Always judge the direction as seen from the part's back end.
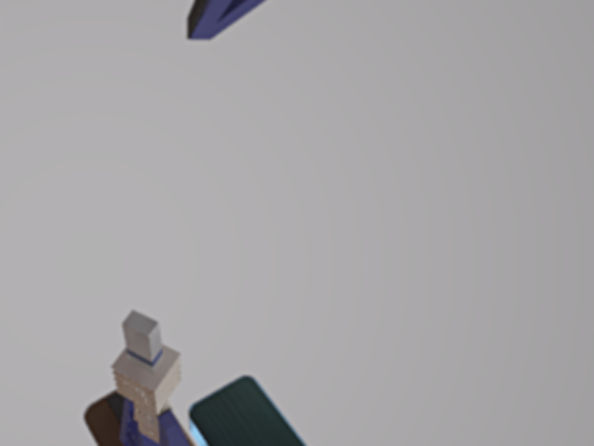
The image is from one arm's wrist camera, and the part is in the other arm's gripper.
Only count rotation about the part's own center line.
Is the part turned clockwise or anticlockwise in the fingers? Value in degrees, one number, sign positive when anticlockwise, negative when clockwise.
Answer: -26.5
